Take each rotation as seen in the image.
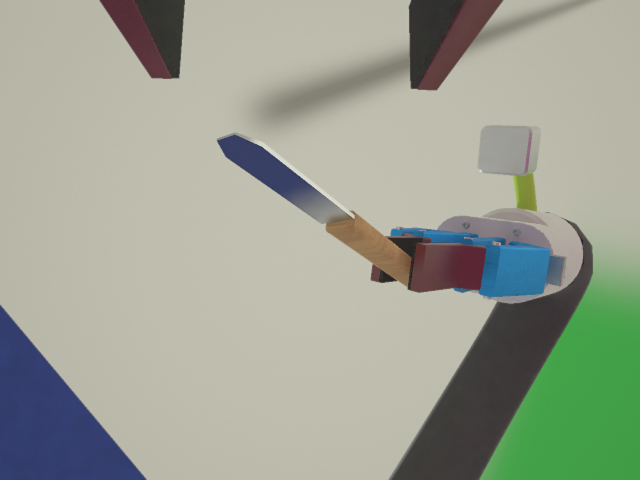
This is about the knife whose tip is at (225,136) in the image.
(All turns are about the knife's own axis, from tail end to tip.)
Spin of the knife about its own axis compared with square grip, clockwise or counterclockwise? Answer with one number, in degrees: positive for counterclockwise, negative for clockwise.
16
